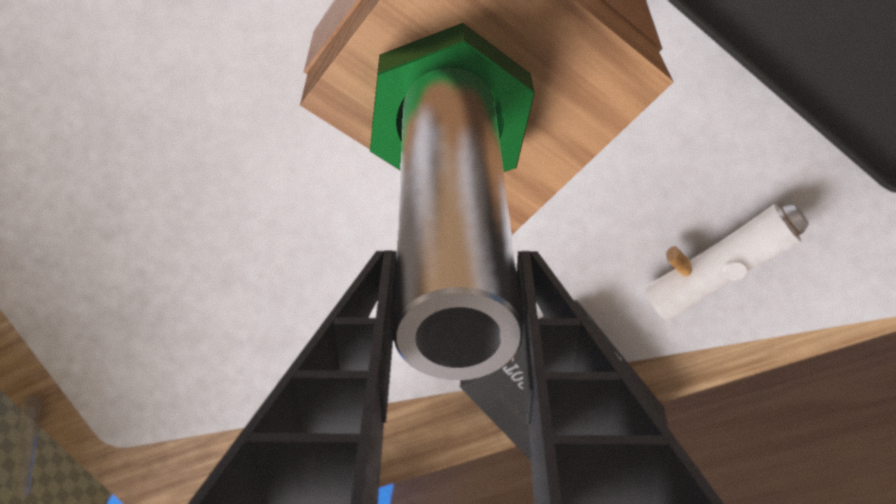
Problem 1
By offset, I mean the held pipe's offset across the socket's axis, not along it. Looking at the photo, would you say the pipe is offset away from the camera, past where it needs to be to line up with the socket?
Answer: No
